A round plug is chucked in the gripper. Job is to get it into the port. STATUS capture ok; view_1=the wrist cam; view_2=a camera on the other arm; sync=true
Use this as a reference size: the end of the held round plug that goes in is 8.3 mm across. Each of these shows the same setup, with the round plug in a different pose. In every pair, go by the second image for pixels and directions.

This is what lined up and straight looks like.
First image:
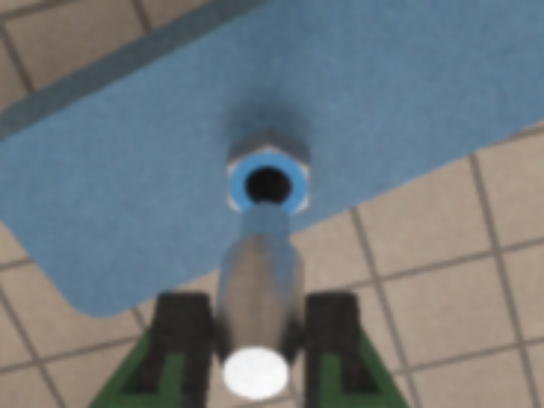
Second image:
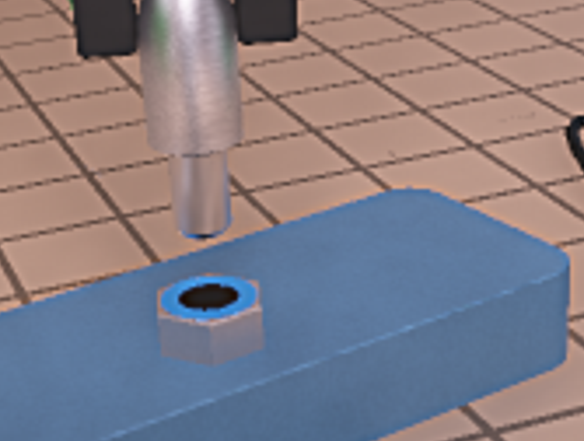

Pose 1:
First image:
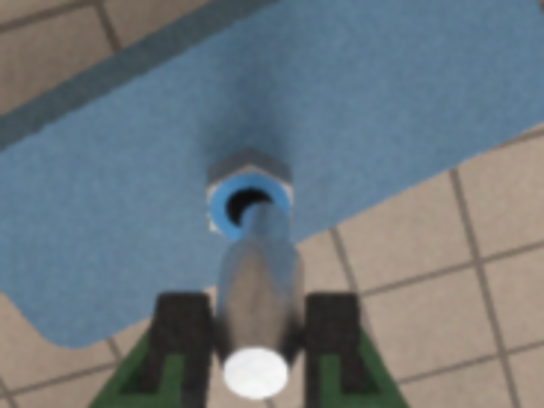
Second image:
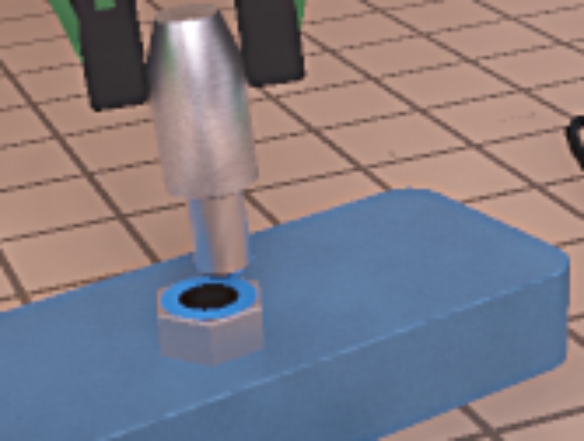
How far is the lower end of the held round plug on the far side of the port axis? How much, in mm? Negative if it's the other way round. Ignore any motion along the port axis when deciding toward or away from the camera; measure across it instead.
0.3
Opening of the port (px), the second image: (208, 297)
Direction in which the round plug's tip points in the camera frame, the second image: [0.14, 0.88, 0.45]
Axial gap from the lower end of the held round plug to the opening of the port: 4.0 mm
